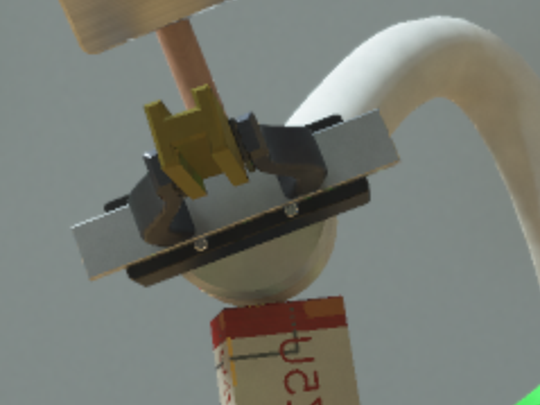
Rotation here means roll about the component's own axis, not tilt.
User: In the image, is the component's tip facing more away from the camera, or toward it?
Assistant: toward
